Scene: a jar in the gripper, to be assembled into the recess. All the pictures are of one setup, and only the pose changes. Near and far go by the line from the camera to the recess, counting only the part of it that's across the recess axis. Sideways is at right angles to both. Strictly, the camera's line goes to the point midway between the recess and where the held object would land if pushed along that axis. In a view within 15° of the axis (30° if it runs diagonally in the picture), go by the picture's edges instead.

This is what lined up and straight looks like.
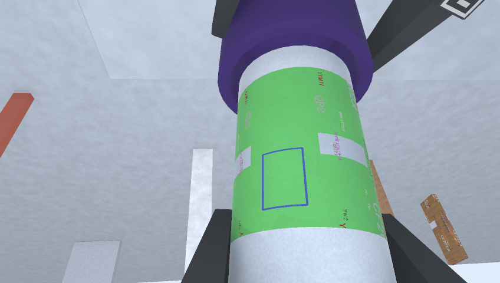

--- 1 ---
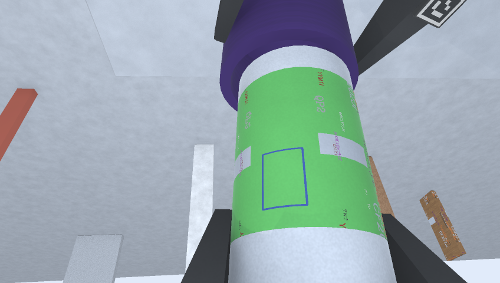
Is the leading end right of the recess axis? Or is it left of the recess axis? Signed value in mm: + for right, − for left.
3.1
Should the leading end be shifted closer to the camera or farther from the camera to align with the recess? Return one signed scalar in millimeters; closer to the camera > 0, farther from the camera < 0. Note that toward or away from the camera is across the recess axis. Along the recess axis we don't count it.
-12.3
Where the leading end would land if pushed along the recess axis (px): (292, 70)
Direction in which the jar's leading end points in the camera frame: [0.02, -0.85, 0.53]
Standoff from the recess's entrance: 11.6 mm

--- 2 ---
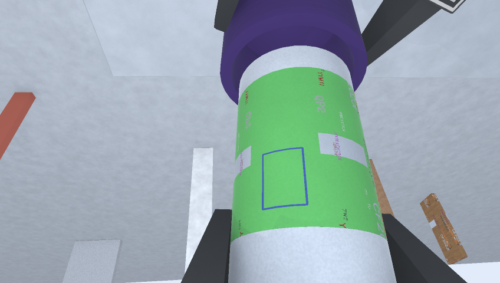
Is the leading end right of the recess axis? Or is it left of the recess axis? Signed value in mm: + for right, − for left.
0.6
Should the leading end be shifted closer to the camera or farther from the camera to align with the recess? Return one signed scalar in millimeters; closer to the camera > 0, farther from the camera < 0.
-3.3
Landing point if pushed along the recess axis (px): (292, 73)
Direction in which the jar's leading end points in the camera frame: [0.02, -0.85, 0.53]
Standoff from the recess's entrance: 9.8 mm

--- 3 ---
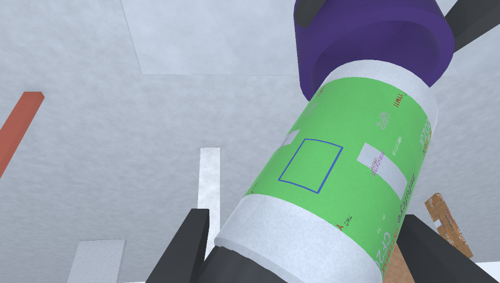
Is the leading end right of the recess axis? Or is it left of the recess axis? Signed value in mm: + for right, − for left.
-2.7
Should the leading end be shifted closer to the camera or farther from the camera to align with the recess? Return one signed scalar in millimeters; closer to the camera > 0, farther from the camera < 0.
-1.5
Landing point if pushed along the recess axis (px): (365, 72)
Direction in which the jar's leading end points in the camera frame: [0.53, -0.70, 0.48]
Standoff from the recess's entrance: 22.8 mm

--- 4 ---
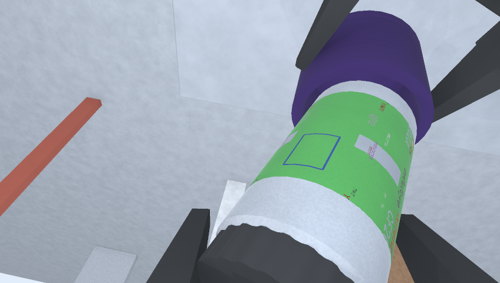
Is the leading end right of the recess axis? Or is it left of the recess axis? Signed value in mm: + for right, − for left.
1.4
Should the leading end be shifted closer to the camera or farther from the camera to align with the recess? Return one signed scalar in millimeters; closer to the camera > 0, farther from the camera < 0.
-5.1
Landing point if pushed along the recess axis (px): (359, 113)
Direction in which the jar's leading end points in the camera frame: [0.49, -0.54, 0.68]
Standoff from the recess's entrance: 10.5 mm

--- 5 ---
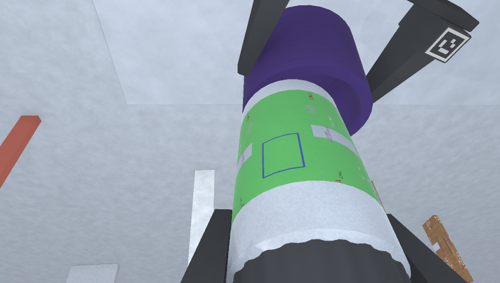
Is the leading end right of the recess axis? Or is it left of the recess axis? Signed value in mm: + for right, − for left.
-10.2
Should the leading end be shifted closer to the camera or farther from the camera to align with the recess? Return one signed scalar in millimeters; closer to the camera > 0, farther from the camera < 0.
-5.5
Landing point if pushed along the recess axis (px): (288, 111)
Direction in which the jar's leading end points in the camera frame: [0.02, -0.57, 0.82]
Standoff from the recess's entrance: 8.4 mm

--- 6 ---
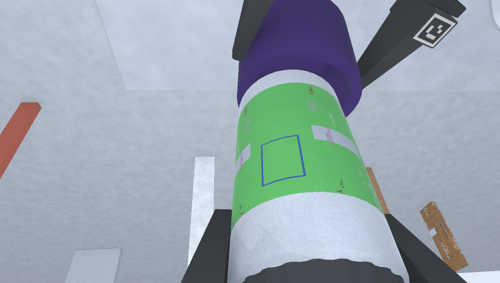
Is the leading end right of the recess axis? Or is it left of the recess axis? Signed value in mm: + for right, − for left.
-6.7
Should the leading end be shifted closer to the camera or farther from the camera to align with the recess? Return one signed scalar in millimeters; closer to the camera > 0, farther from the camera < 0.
-11.5
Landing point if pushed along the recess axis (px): (286, 88)
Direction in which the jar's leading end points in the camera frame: [0.01, -0.66, 0.75]
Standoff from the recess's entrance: 18.7 mm
